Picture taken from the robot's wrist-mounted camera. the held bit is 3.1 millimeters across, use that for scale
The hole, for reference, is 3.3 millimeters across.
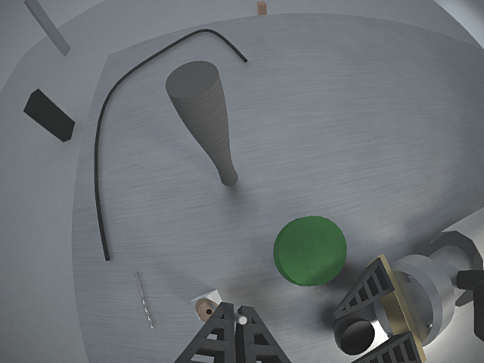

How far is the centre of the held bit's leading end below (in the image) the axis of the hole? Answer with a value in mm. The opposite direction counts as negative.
-3.2
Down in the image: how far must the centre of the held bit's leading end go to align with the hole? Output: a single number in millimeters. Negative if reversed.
3.2
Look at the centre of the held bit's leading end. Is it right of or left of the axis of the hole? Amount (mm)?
1.8 mm right
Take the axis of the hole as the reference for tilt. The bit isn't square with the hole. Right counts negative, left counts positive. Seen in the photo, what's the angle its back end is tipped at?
-4°
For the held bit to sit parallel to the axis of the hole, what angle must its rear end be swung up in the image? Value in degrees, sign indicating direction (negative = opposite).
1
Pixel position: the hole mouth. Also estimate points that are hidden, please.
[209, 311]
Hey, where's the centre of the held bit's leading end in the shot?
[212, 306]
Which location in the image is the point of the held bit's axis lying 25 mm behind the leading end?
[223, 311]
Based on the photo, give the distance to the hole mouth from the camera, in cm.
12.3 cm
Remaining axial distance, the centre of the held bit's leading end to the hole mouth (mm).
Unclear from nearly end-on: about 0 to 5 mm. A look from the side would help.
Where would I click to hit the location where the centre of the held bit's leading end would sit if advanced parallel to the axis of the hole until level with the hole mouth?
[212, 306]
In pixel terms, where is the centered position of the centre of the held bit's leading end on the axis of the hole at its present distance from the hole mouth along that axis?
[209, 311]
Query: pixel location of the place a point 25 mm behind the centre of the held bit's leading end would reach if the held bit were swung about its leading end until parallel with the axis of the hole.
[219, 310]
